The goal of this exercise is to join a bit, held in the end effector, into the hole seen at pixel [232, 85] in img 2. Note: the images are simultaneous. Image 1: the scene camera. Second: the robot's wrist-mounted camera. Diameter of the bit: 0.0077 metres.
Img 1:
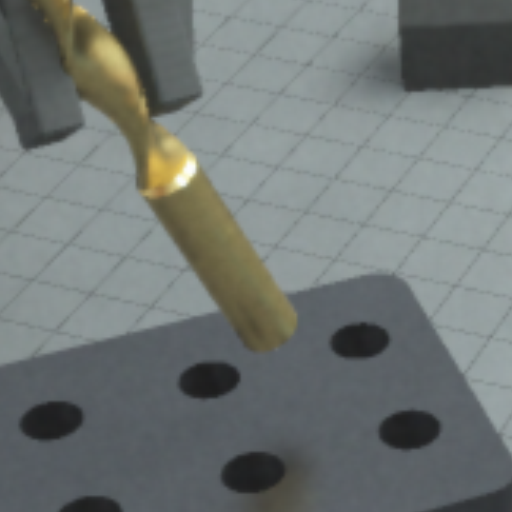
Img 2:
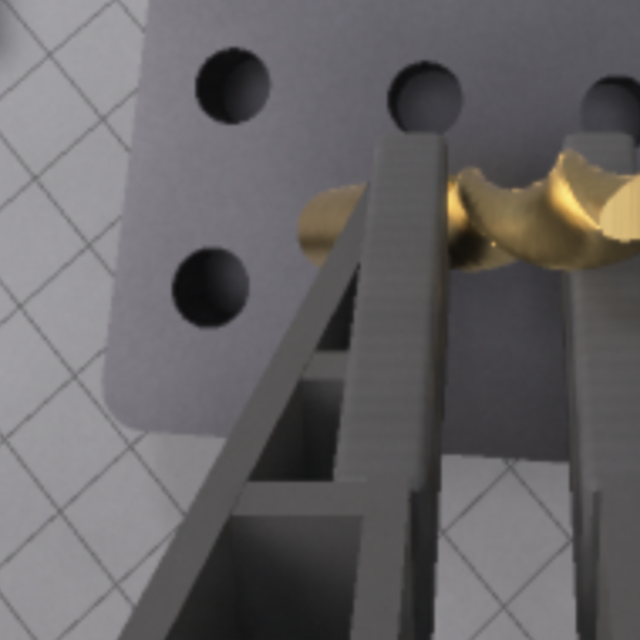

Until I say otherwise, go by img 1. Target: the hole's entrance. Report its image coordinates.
[409, 429]
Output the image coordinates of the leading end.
[272, 331]
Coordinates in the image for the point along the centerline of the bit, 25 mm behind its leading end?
[186, 204]
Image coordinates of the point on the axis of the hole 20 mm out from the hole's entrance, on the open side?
[399, 302]
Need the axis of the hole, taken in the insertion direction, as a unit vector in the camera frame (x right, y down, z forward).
[-0.01, 0.84, 0.55]
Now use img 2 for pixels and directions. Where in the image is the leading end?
[333, 229]
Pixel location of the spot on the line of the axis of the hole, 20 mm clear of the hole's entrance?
[198, 75]
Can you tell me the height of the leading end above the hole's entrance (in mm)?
10
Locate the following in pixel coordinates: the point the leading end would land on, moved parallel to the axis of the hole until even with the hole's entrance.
[344, 226]
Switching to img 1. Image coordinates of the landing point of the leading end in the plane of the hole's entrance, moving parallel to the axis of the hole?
[279, 396]
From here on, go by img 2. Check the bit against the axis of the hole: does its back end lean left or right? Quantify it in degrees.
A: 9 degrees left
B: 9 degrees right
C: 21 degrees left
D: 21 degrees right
D
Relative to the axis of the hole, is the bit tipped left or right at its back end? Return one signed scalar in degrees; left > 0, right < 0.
-21
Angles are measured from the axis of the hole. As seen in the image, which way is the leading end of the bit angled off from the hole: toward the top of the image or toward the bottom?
bottom
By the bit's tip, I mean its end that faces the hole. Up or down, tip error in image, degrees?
Down 3°
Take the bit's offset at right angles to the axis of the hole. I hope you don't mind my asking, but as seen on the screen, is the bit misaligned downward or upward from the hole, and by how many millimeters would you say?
Downward, 14 mm
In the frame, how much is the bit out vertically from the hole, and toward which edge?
14 mm, toward the bottom edge
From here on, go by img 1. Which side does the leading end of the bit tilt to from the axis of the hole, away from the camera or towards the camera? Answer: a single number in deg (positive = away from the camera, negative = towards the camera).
10
